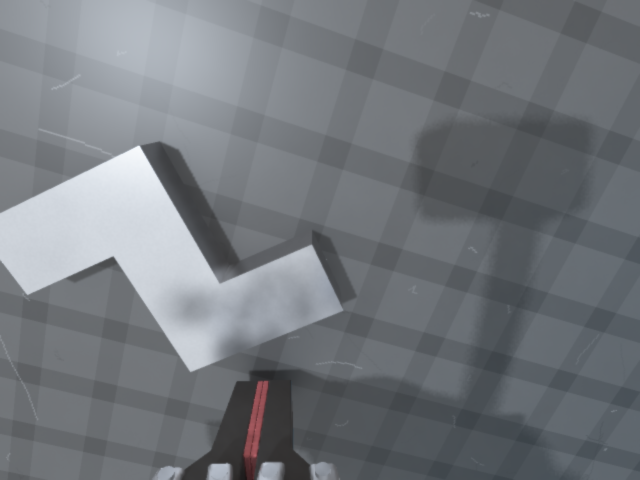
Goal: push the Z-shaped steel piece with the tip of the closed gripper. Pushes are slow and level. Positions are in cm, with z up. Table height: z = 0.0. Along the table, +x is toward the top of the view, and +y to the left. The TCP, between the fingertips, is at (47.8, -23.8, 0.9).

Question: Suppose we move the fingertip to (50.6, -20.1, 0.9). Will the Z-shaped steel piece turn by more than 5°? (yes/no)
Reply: yes

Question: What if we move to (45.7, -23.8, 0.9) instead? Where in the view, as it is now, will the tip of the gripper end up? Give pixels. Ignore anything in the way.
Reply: (267, 441)

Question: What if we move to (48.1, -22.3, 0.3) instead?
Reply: (228, 385)
